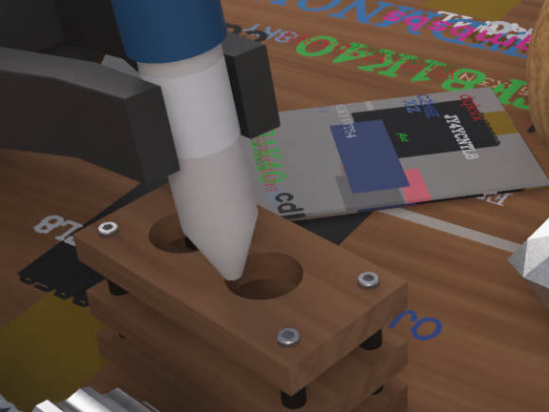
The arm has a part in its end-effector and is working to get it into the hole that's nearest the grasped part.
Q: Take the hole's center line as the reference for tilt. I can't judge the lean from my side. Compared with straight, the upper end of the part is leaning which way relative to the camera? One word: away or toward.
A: away
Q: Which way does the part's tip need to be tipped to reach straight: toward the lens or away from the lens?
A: Away from the lens, by 3°.
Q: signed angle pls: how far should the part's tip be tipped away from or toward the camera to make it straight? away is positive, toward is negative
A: +3°
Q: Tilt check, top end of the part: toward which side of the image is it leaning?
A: Left
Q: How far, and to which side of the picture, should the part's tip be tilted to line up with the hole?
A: 6° to the left
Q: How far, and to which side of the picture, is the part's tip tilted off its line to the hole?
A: 6° to the right
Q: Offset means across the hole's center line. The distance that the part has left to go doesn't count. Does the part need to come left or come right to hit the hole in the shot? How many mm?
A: Right, 6.1 mm
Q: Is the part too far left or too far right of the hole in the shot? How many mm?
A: Left, 6.1 mm
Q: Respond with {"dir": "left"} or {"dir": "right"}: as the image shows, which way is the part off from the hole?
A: {"dir": "left"}
